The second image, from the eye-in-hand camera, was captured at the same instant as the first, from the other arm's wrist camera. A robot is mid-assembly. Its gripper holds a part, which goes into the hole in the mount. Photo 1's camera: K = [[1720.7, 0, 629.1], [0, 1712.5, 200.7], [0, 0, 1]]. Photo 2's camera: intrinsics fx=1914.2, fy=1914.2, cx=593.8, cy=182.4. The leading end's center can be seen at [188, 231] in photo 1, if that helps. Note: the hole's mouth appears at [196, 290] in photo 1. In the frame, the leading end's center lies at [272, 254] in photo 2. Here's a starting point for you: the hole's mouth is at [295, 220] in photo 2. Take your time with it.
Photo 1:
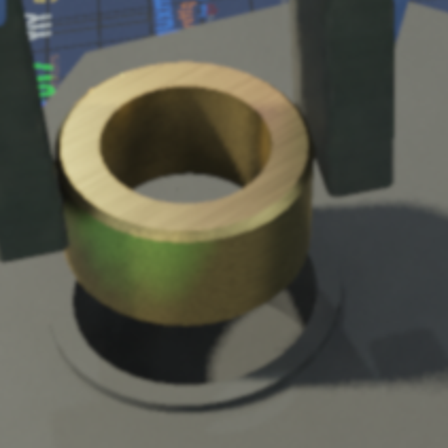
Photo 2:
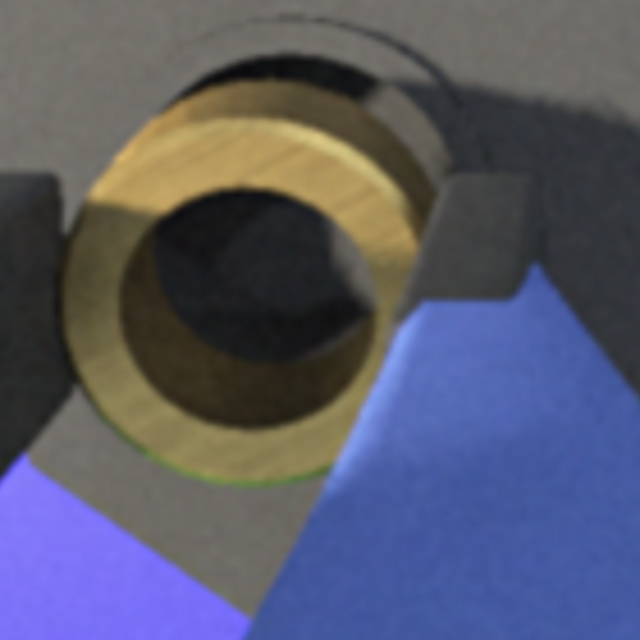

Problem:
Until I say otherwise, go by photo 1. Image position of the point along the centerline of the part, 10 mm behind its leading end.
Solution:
[187, 175]

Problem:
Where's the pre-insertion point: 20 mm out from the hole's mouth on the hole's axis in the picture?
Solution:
[184, 183]

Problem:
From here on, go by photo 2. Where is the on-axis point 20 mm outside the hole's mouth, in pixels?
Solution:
[254, 283]

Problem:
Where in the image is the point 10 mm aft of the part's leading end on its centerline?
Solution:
[257, 288]

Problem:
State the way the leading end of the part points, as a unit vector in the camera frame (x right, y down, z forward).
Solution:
[-0.05, -0.24, 0.97]

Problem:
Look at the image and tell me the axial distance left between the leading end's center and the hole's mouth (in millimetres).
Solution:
11

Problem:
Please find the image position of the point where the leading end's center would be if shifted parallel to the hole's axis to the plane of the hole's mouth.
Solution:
[293, 220]

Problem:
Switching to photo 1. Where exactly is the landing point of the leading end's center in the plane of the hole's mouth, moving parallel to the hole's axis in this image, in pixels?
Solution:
[195, 290]
